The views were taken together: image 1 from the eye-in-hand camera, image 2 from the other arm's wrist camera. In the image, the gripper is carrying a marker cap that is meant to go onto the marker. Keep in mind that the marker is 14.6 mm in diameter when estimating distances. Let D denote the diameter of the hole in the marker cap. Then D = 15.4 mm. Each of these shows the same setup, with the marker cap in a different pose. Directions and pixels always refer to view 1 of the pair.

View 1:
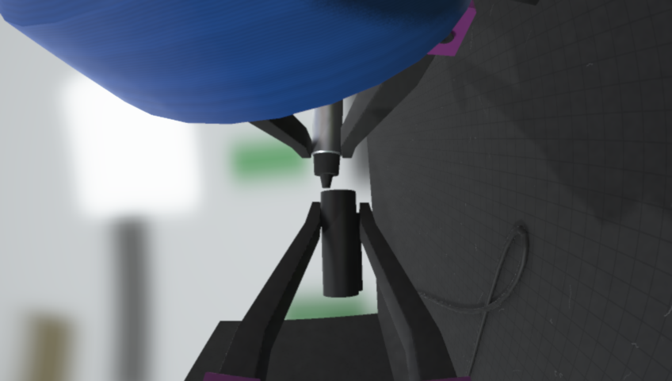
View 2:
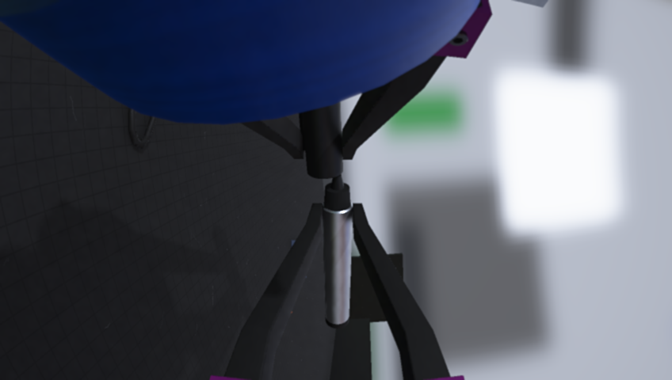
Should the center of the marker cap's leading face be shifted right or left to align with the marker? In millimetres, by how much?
6 mm left

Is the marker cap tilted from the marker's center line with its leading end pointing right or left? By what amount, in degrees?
2° left

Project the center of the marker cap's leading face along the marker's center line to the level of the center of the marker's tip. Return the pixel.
(338, 188)

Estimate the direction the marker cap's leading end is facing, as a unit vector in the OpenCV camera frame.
[-0.03, -0.99, 0.14]

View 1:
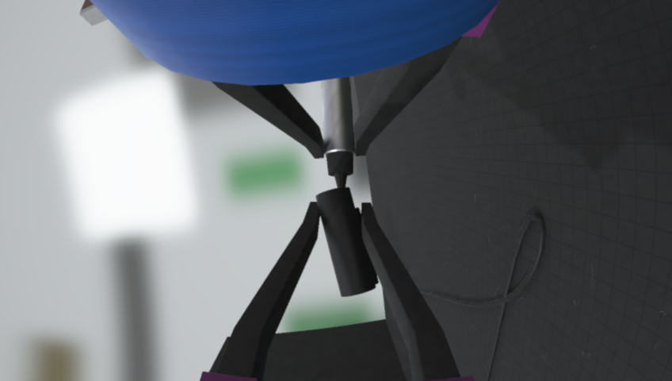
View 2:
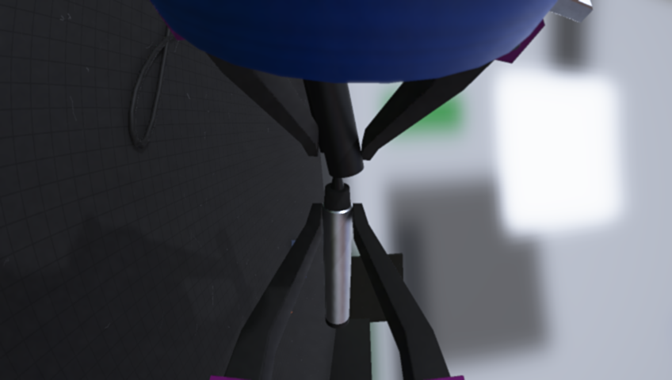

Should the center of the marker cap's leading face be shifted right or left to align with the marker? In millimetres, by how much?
5 mm right

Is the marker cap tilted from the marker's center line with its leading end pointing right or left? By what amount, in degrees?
12° left

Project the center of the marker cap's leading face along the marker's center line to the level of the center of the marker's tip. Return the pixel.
(332, 188)

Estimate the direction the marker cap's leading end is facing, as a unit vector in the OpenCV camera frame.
[-0.25, -0.95, 0.16]

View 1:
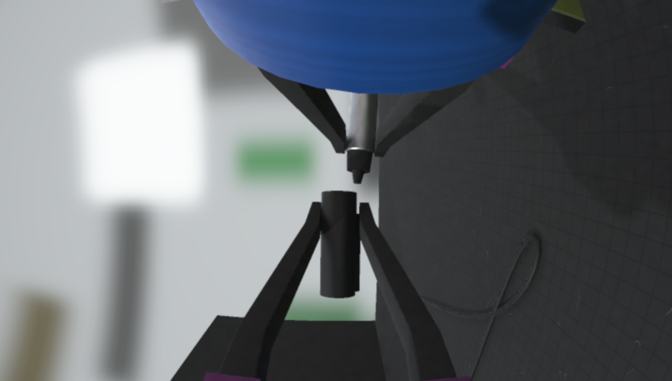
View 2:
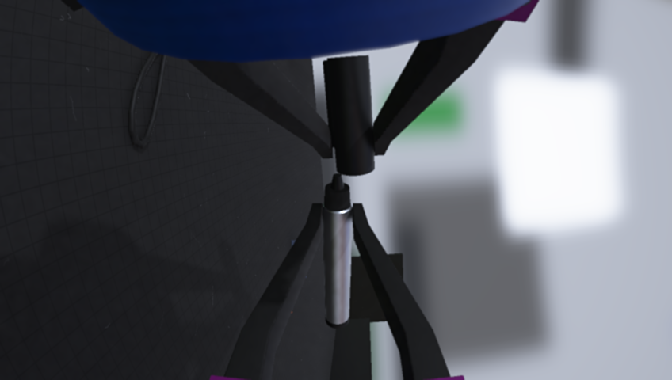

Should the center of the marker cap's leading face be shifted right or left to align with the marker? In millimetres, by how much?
9 mm right

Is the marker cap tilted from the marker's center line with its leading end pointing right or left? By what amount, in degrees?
5° left

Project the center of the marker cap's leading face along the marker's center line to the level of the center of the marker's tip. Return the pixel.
(340, 178)

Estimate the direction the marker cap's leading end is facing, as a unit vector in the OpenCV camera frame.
[0.02, -1.00, 0.09]

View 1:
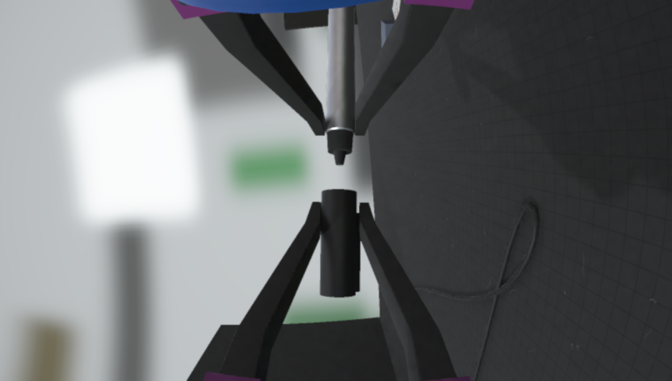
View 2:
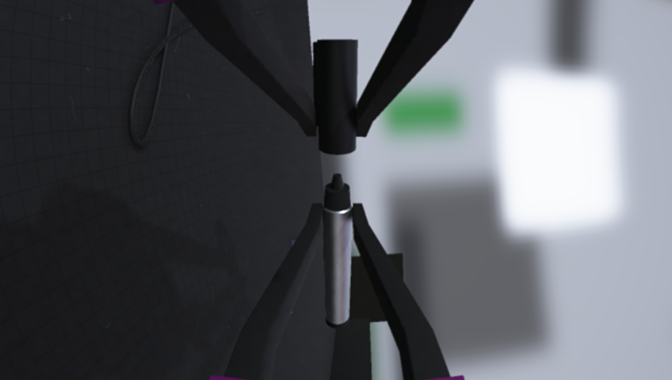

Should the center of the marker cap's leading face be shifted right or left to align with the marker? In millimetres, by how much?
0 mm

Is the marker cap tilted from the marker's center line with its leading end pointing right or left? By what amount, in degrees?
0°

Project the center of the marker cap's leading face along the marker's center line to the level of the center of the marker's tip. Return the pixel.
(339, 164)

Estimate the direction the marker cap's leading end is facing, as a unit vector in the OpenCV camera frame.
[0.01, -0.99, 0.15]

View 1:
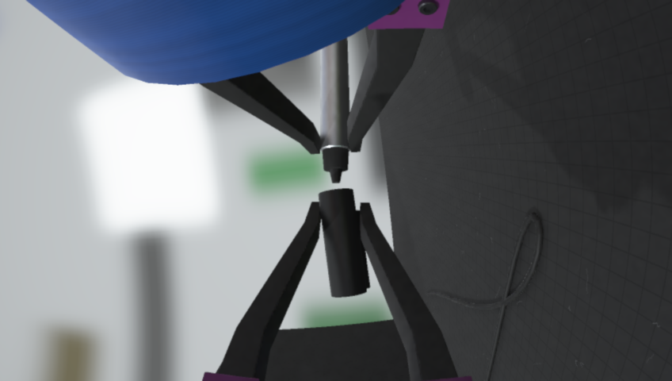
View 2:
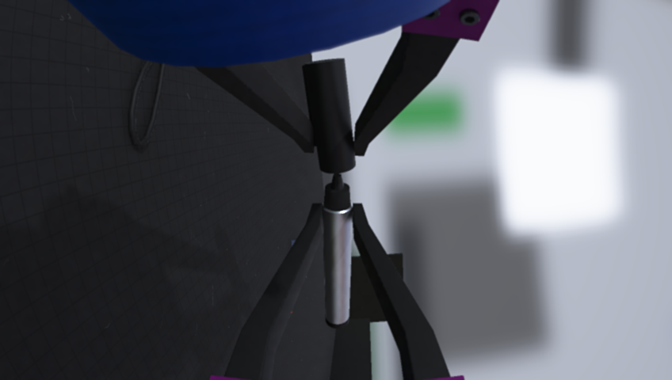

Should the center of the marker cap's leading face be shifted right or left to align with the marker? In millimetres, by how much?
0 mm

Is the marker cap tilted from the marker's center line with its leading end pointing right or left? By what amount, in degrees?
7° left

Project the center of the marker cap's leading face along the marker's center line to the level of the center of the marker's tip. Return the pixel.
(335, 182)

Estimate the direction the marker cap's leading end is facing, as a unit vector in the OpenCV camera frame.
[-0.13, -0.98, 0.15]

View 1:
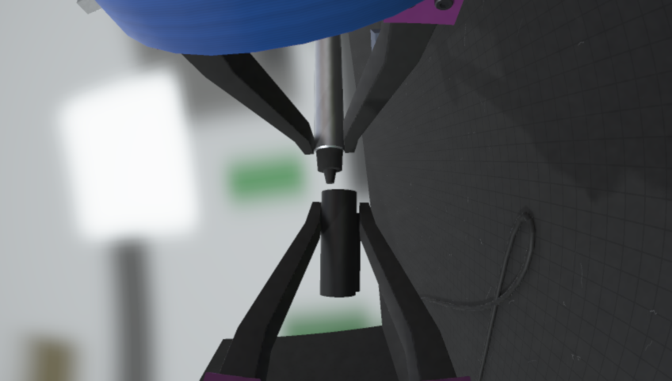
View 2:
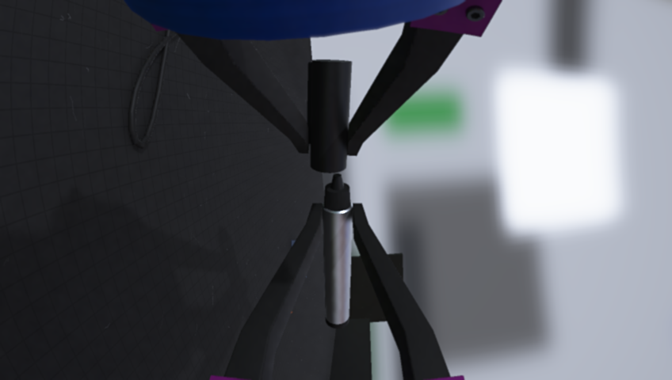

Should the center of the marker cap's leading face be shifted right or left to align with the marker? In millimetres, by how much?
5 mm left

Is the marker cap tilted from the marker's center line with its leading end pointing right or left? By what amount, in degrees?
2° right

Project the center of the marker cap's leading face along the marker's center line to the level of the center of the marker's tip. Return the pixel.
(339, 183)

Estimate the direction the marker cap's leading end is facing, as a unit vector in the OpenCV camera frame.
[0.01, -0.99, 0.15]
